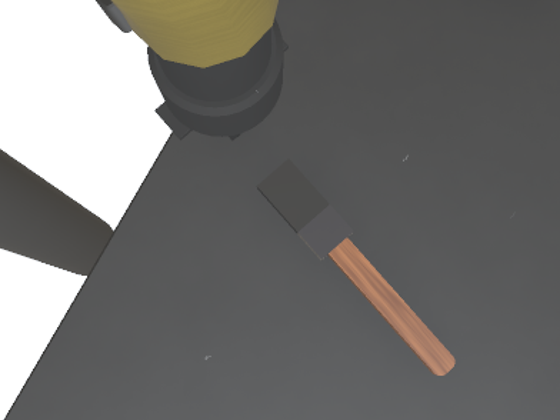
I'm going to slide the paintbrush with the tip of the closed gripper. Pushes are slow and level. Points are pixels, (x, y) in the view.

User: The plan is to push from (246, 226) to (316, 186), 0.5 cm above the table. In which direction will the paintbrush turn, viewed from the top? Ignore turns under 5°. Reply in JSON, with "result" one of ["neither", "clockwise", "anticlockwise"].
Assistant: {"result": "clockwise"}
